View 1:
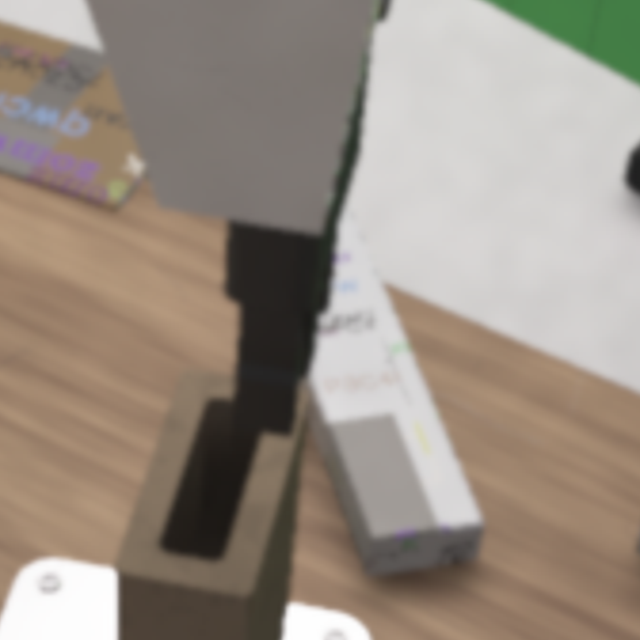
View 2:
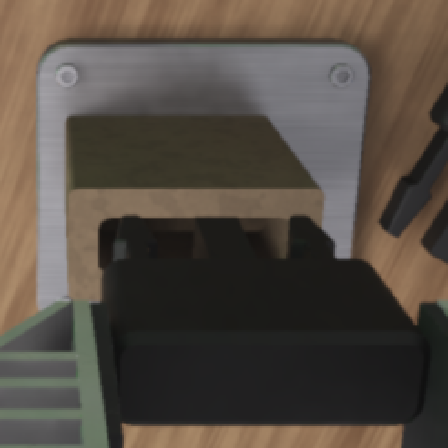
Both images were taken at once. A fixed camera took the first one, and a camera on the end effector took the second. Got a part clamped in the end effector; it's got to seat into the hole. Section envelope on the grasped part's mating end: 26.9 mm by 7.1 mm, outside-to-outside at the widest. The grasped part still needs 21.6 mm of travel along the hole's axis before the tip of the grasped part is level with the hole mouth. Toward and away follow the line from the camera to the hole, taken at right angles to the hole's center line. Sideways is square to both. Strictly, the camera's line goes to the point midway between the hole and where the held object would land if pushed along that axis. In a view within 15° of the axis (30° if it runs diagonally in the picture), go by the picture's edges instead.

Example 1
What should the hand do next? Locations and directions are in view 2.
Move the part 2.7 mm left and 7.0 mm away from the camera. Then slide it straight in.
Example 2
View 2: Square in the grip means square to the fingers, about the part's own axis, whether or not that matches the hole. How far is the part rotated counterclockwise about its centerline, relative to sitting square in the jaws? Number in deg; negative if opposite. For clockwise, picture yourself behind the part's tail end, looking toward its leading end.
0
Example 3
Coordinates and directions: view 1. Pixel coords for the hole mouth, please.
[215, 476]
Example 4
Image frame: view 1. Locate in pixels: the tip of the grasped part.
[283, 362]
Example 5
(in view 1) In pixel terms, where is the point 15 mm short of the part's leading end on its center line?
[290, 266]
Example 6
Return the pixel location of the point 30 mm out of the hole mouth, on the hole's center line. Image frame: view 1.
[223, 299]
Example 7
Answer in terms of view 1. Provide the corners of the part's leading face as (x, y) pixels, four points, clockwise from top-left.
[274, 291], [332, 300], [292, 438], [231, 427]
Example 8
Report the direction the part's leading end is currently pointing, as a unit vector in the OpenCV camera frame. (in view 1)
[0.01, 0.64, 0.76]
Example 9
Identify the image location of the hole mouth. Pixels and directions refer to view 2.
[194, 246]
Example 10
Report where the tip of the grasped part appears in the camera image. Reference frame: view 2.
[214, 241]
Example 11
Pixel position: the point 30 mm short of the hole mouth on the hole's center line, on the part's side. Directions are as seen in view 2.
[219, 319]
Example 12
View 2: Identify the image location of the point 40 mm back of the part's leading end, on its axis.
[262, 364]
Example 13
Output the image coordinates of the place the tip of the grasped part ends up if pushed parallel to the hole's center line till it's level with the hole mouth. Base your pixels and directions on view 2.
[196, 196]
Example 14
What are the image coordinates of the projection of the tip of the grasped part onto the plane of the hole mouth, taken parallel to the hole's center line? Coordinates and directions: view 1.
[273, 486]
